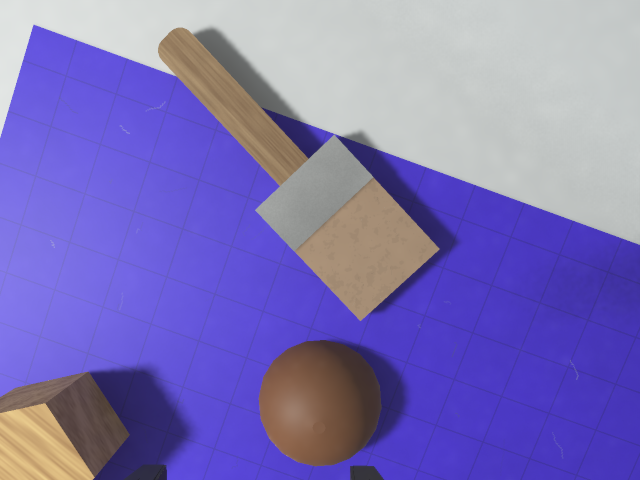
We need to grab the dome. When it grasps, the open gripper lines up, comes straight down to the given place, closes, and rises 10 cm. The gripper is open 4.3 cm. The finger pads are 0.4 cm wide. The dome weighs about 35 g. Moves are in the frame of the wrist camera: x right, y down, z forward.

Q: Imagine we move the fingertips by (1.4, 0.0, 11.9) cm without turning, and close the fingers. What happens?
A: A finger catches its edge, and pushes it aside.
